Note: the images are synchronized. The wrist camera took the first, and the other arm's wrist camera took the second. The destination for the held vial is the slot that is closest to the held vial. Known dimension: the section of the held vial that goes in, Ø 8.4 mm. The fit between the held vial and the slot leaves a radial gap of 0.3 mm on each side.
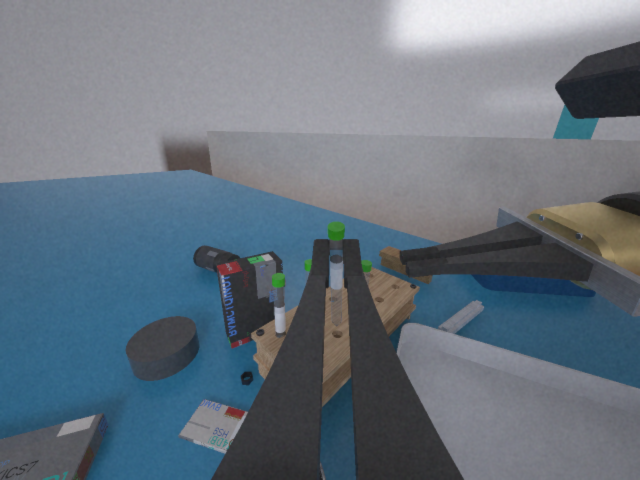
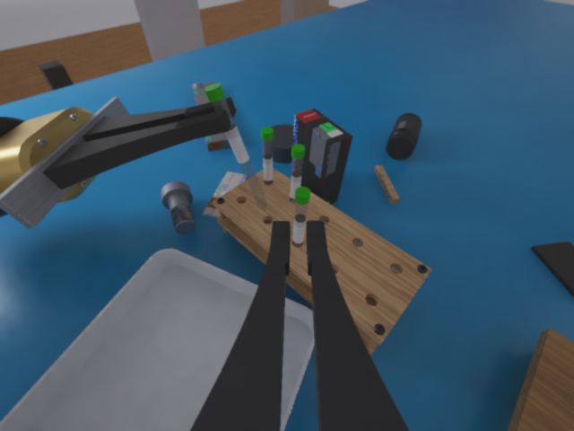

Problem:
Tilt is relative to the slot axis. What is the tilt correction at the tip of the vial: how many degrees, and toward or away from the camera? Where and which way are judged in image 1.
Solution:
16° toward the camera
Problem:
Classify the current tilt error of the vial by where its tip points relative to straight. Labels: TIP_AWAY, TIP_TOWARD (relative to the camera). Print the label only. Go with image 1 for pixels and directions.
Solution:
TIP_AWAY
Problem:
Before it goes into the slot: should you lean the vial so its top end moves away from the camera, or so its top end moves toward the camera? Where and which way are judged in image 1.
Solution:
away
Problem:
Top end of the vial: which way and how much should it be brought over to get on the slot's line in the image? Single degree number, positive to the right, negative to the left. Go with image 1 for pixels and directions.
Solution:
2°
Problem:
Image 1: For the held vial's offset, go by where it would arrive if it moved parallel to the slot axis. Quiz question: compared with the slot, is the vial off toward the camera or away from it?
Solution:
Toward it
